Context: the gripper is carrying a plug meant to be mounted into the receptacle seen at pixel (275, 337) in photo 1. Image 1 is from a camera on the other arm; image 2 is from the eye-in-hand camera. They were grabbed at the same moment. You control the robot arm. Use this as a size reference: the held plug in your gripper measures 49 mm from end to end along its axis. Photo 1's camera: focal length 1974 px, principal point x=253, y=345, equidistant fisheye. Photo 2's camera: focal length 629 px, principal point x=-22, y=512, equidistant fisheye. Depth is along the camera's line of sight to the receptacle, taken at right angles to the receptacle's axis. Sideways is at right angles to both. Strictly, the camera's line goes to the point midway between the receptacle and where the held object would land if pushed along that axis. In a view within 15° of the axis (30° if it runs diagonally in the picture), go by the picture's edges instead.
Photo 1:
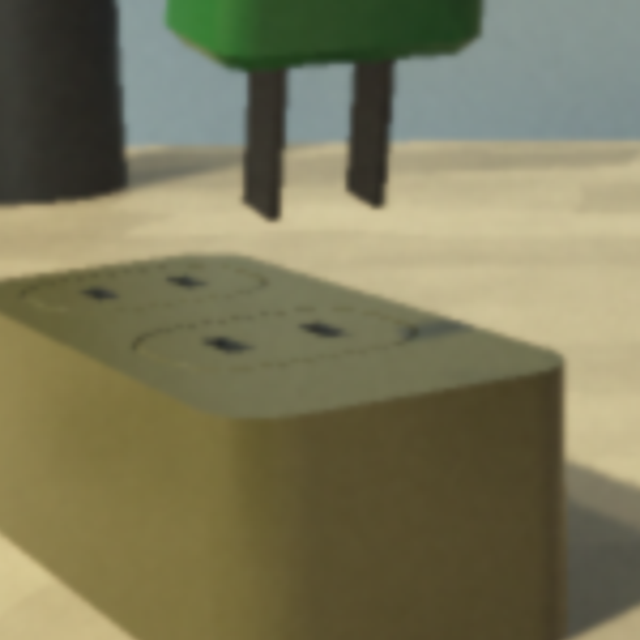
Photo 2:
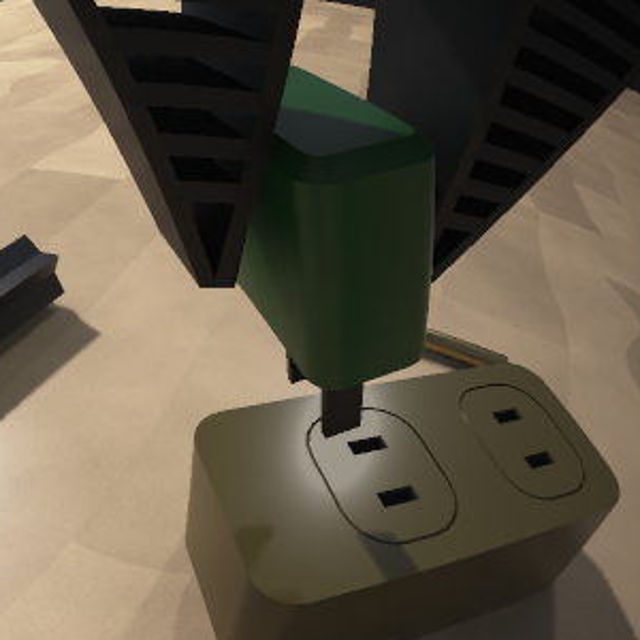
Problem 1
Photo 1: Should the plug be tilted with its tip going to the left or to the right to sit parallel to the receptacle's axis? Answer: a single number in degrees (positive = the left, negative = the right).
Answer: -6
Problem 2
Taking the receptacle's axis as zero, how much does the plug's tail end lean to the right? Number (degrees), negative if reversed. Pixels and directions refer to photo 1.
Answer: 6
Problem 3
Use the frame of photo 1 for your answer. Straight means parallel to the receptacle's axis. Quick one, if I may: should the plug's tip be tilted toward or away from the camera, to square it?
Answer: Toward
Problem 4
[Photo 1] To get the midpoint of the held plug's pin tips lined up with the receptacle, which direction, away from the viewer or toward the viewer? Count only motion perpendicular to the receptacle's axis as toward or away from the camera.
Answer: Away
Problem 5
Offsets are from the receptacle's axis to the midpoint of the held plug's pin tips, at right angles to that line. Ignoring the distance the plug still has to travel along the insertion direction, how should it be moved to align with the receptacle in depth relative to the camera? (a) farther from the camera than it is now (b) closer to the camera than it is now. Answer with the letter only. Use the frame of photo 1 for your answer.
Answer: a
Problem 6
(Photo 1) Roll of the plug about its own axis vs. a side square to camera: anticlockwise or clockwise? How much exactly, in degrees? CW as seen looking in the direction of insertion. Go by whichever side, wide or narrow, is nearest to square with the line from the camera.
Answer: Anticlockwise, 29 degrees
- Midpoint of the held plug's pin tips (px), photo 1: x=313, y=207
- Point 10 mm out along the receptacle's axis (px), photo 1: x=271, y=253
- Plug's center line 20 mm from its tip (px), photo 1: x=324, y=27
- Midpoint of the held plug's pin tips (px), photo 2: x=323, y=402
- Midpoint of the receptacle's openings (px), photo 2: x=382, y=469
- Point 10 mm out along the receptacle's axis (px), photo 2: x=397, y=431
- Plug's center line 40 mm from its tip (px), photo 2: x=310, y=173
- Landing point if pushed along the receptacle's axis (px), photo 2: x=304, y=475
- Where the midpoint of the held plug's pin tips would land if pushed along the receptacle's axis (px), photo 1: x=320, y=365
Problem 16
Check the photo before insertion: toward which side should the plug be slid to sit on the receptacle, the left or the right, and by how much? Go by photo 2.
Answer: The right, 14 mm
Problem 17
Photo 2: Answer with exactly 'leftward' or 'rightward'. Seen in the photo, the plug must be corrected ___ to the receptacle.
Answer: rightward
